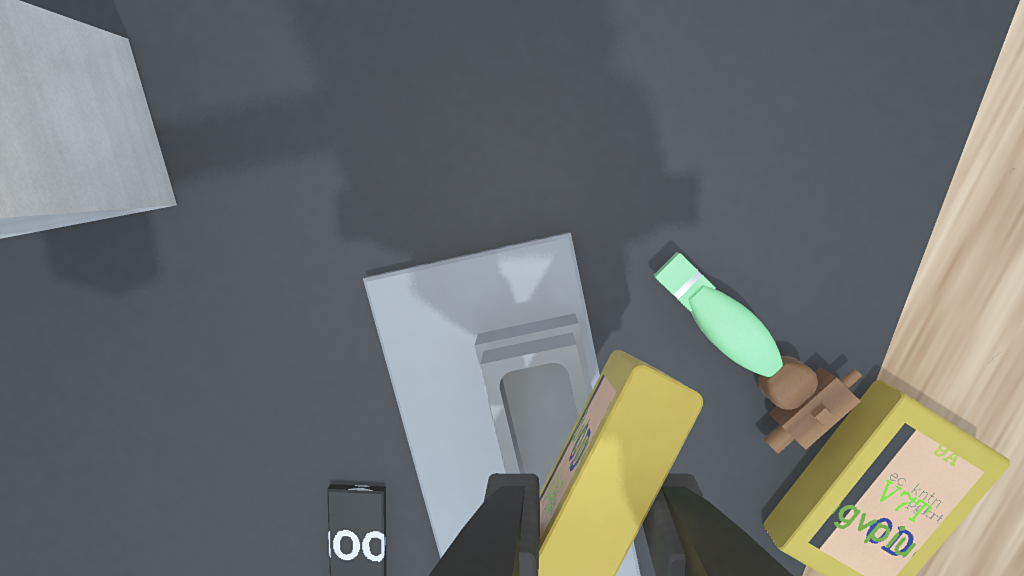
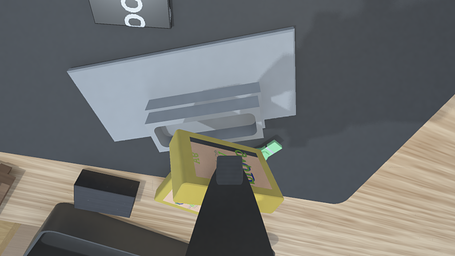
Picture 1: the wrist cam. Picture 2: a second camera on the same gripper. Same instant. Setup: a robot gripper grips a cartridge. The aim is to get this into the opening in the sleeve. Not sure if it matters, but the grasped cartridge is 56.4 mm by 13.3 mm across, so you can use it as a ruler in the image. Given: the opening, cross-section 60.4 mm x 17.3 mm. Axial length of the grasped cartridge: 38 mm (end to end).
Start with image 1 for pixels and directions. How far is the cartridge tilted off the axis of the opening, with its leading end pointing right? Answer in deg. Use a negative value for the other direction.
+1

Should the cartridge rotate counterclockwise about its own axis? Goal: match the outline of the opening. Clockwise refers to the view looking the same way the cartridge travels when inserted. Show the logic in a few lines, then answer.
Across its leading end, its midline runs from (561, 453) to (608, 478)
Matched to the opening, that would run from (559, 470) to (610, 460)
So it's rolled about 39° clockwise
Final answer: Yes

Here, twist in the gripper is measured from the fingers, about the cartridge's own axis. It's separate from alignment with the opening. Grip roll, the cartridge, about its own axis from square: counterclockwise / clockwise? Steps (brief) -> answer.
Across its leading end, its midline runs from (561, 453) to (608, 478)
Square in the fingers, that would run from (559, 465) to (611, 465)
So it's rolled about 28° clockwise
Final answer: Clockwise

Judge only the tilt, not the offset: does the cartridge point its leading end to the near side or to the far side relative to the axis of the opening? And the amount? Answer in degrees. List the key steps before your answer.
Leading end at (585, 465)
30 mm back along its center line: (593, 510)
If it were straight, that would be at (601, 545)
The difference has a component of 33.3 px to the near side
At about 4.87 px/mm, that's 33.3 / 4.87 = 6.8 mm
Its back end leans asin(6.8 / 30) = 13° that way, so its leading end points to the far side
Final answer: Far side, 13°

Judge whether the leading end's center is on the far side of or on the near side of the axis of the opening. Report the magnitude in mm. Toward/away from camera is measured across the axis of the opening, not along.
Near side, 6.6 mm
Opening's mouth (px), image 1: (556, 478)
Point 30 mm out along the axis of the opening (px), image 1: (564, 555)
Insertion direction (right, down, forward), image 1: [0.02, -0.19, 0.98]
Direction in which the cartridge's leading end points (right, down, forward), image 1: [0.07, 0.03, 1.00]
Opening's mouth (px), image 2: (205, 131)
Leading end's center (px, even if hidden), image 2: (218, 148)
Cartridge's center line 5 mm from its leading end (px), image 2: (219, 153)
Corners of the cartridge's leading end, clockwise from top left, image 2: (177, 128), (261, 150), (251, 163), (169, 145)
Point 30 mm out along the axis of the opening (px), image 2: (201, 170)
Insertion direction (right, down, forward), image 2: [0.00, -0.66, 0.75]
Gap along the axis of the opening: 7.5 mm
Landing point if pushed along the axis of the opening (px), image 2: (218, 139)
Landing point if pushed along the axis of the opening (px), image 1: (582, 450)

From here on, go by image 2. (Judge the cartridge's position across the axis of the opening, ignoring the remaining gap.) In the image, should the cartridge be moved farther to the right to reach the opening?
No

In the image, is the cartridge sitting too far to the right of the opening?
Yes

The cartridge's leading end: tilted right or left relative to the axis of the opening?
Left

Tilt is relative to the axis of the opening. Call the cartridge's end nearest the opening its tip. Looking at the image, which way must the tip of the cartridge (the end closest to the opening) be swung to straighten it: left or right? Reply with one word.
right
